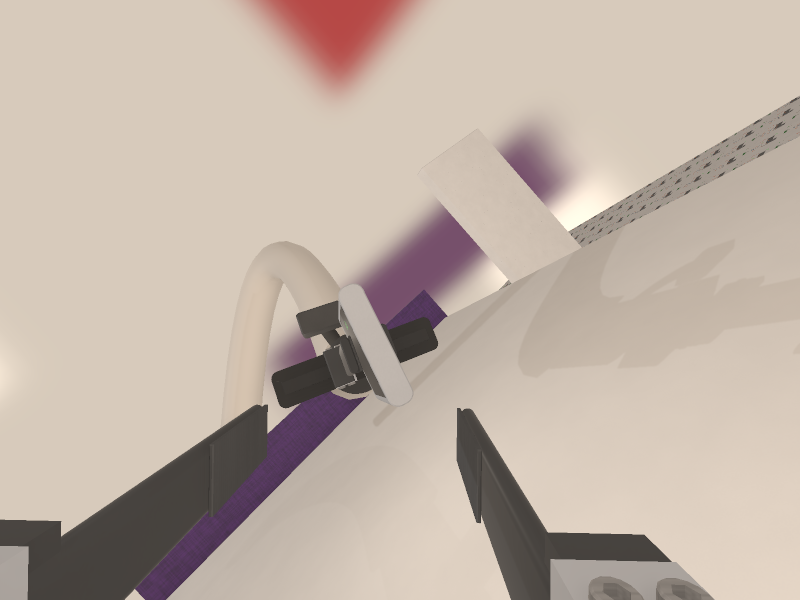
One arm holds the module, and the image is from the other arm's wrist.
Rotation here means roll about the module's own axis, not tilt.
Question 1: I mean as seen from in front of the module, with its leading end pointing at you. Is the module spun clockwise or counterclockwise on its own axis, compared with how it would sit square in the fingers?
Counterclockwise
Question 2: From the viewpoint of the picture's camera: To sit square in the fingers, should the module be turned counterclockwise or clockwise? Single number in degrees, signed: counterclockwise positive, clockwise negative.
-5
